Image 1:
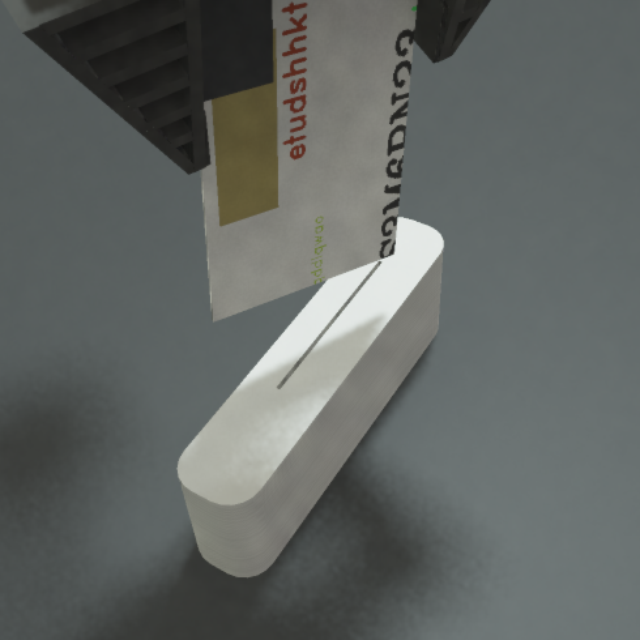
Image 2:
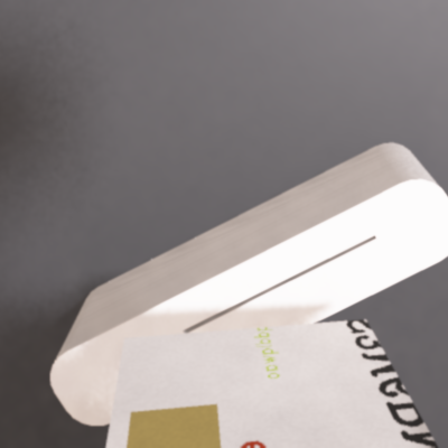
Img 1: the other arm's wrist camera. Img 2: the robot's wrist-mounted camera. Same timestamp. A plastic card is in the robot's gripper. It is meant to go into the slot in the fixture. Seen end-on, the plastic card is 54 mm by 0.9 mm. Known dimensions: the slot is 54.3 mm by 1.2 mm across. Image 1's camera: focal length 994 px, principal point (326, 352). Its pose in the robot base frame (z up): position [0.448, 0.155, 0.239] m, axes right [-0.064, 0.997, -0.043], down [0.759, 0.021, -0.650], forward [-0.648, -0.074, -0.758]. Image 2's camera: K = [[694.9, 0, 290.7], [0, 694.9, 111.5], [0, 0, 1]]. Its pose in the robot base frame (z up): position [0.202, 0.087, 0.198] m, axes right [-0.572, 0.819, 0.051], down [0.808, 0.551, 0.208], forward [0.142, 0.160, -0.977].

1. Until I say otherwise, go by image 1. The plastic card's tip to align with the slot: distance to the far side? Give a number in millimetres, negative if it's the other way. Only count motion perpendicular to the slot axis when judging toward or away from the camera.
5

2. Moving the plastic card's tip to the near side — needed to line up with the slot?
No

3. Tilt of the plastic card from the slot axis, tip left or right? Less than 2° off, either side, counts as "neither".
Left

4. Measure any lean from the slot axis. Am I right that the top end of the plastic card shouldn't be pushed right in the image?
Yes

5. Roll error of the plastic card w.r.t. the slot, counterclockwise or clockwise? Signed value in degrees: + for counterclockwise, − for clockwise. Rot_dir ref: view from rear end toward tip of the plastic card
-27

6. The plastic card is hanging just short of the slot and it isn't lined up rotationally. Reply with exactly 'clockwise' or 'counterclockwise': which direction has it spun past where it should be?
clockwise

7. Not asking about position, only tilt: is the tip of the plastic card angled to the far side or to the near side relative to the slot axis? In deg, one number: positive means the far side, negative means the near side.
-5
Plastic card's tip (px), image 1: (306, 286)
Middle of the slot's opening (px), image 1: (332, 321)
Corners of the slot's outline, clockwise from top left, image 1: (377, 262), (380, 264), (282, 386), (278, 384)
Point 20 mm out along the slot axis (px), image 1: (329, 269)
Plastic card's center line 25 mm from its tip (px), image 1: (307, 207)
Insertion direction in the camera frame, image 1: [0.04, 0.65, 0.76]
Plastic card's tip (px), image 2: (248, 330)
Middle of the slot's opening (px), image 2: (279, 284)
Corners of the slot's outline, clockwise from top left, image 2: (186, 328), (371, 236), (373, 240), (188, 332)
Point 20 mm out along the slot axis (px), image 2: (282, 325)
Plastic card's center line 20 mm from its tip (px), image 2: (257, 378)
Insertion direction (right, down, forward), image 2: [-0.05, -0.21, 0.98]
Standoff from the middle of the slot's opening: 19 mm
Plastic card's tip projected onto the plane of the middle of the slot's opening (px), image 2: (249, 290)
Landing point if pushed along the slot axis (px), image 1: (310, 335)
